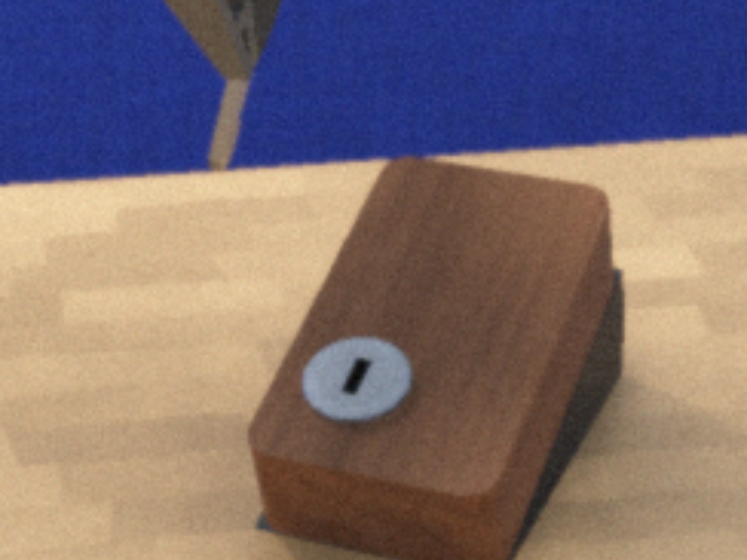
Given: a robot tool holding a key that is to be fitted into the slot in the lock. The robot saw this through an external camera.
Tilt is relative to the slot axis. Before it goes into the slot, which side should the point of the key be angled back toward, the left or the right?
It should be angled back toward the right.
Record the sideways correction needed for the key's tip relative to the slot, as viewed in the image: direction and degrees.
Right, 23°
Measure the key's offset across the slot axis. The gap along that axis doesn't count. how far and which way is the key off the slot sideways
17.2 mm left
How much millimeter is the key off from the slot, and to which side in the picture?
17.2 mm to the left
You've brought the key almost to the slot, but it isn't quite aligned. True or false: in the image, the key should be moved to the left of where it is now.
False
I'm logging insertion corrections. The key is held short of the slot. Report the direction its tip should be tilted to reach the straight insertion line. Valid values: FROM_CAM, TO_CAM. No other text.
FROM_CAM
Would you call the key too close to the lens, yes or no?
No
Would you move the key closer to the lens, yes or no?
Yes
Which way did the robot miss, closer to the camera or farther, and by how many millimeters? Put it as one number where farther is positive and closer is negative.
+12.8 mm
